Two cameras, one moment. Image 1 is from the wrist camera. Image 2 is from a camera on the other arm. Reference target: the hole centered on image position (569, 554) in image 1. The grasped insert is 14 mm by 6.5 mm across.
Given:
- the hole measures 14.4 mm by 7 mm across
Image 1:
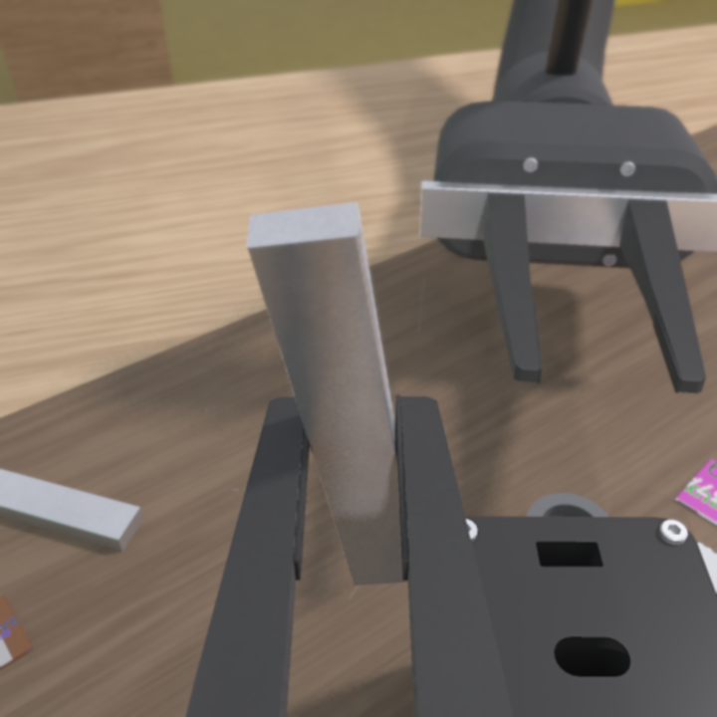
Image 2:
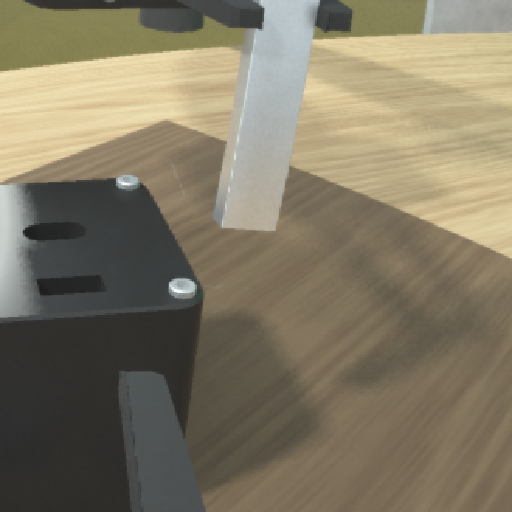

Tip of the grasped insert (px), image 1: (385, 569)
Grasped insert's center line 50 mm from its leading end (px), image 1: (352, 433)
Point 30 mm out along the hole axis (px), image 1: (594, 467)
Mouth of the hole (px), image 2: (71, 285)
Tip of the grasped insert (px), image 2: (244, 224)
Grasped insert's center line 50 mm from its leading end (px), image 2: (282, 11)
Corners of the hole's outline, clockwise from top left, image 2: (36, 279), (100, 274), (106, 291), (40, 296)
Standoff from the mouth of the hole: 7.5 mm
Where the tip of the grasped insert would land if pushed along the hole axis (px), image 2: (240, 252)
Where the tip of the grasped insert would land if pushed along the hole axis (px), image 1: (385, 588)

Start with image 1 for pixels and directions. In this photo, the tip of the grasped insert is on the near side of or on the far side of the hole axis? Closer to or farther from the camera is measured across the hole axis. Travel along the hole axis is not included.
Near side

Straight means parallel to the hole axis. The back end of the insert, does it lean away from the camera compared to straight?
No

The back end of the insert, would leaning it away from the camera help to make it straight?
Yes

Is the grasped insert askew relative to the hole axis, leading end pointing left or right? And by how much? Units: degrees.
Right, 5°

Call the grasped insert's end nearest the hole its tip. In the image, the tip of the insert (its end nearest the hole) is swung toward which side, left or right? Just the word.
right

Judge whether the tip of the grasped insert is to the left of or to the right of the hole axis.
Left

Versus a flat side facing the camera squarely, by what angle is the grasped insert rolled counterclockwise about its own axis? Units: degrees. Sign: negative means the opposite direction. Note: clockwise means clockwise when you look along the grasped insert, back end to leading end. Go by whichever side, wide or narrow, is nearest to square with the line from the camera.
-11

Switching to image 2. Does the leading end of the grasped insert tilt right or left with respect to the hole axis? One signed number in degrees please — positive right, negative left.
-5

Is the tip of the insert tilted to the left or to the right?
The tip is tilted to the left.
